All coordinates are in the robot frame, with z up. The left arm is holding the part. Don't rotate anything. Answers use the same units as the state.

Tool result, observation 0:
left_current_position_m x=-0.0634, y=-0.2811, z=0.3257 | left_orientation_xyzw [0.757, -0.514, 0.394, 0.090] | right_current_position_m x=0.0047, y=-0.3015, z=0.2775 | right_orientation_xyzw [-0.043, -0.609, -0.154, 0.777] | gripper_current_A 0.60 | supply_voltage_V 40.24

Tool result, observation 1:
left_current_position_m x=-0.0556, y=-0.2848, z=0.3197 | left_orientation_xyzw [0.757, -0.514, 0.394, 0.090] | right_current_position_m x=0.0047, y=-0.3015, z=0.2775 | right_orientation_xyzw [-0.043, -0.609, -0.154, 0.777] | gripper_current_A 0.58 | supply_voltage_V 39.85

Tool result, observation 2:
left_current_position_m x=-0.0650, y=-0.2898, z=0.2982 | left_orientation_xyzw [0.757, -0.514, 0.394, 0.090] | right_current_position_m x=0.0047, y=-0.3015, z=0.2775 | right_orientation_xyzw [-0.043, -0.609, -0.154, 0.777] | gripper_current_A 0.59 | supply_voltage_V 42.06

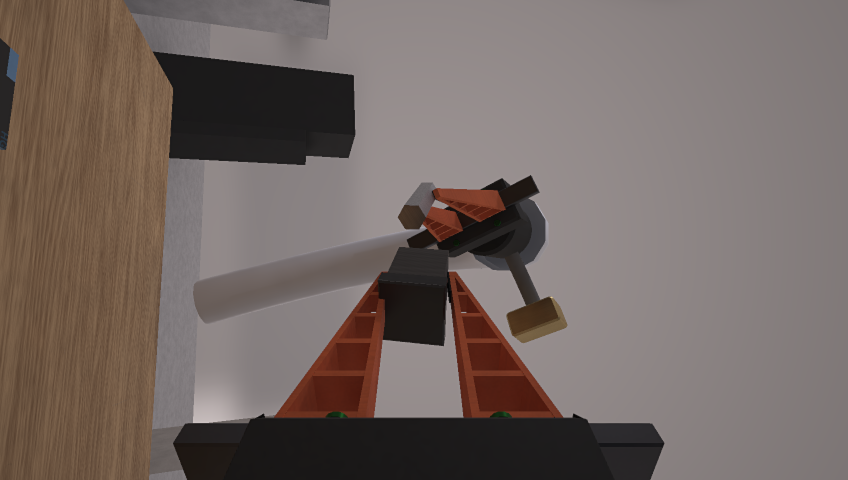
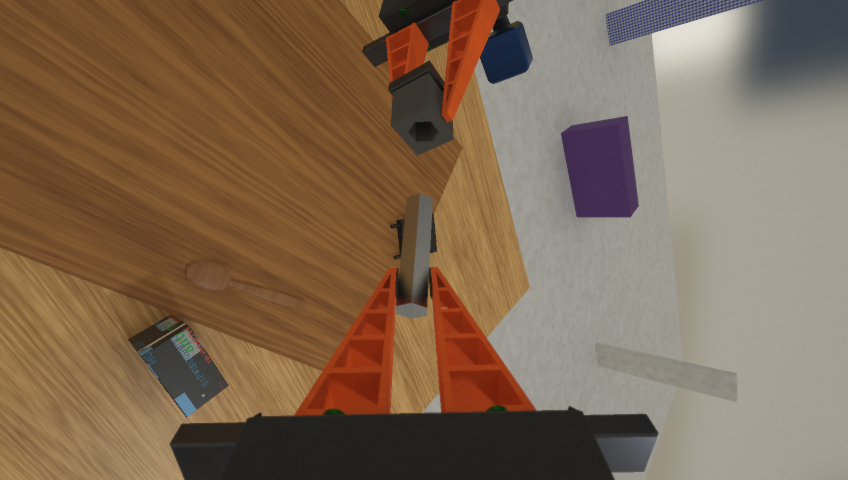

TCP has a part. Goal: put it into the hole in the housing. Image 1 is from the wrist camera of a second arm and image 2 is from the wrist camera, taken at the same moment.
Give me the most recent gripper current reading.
0.59 A

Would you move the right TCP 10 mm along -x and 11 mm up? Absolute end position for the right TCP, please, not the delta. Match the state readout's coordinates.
x=-0.0053, y=-0.3015, z=0.2885
